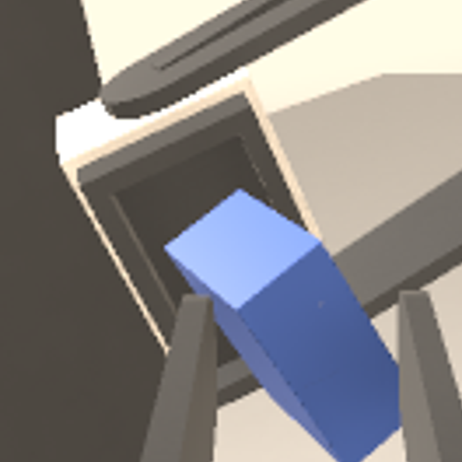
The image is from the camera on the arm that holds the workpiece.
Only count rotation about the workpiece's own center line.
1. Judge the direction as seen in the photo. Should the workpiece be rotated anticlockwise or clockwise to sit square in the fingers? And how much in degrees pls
29.5 degrees clockwise
